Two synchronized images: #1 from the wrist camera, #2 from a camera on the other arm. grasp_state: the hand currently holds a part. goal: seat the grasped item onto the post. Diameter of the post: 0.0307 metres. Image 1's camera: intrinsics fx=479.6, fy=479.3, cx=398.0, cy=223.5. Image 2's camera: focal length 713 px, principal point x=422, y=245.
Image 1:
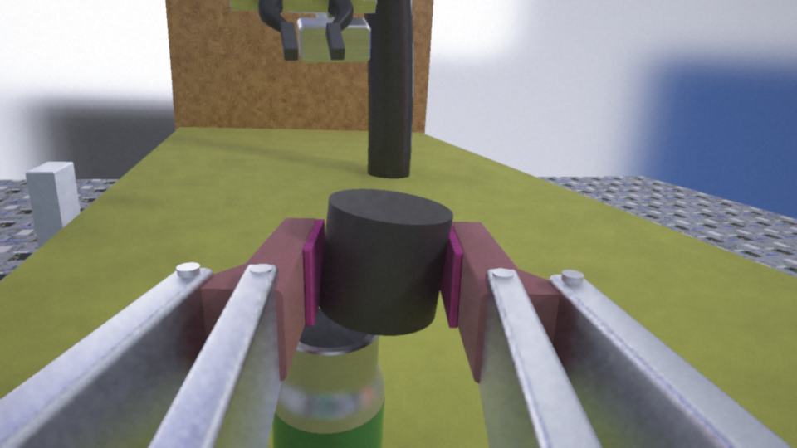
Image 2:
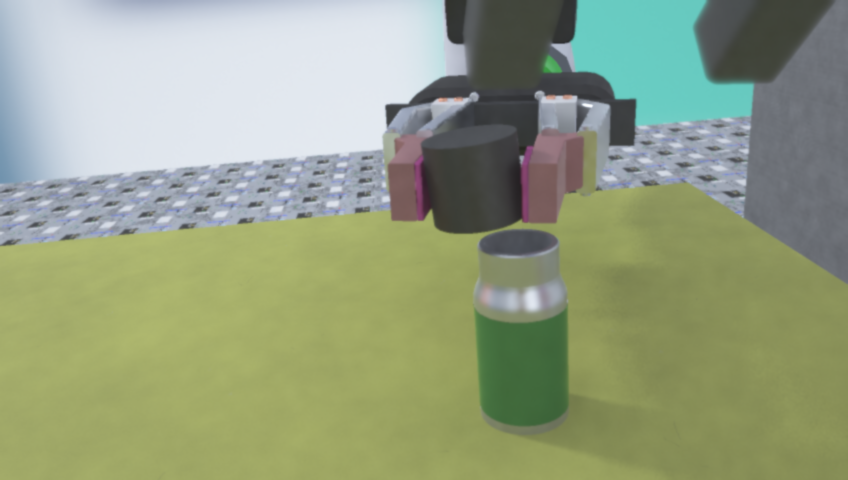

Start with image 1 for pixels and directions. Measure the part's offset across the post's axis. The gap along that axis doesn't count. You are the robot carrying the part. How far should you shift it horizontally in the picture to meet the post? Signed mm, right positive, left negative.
-14.1 mm

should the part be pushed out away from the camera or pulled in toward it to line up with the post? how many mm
pushed out away from the camera, 3.0 mm

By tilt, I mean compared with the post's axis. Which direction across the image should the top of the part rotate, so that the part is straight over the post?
Left
